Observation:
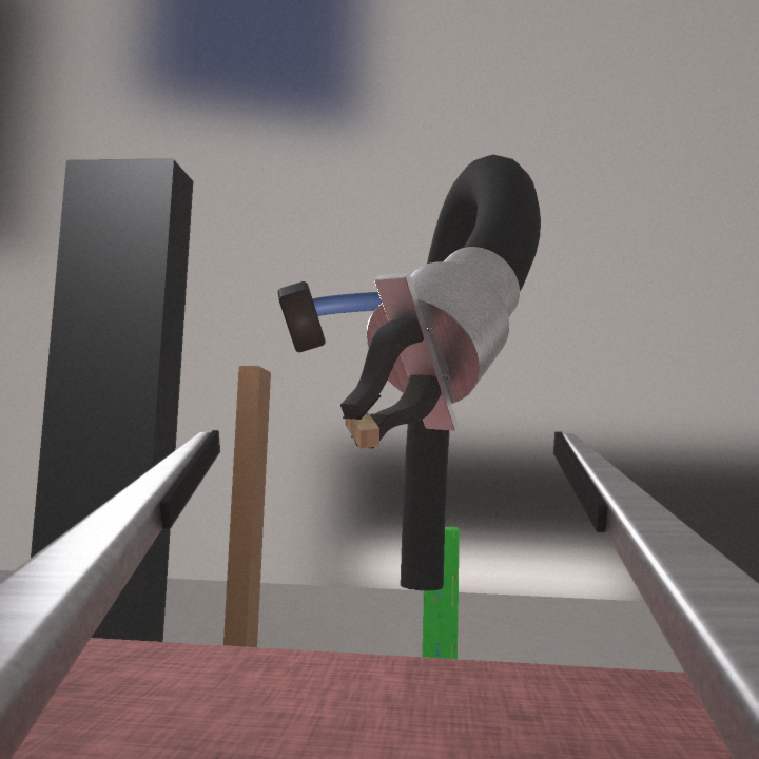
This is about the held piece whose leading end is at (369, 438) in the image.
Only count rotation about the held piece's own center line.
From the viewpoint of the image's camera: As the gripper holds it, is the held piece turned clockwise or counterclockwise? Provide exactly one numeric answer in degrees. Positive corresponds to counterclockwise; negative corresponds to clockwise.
-20
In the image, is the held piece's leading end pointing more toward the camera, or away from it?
toward
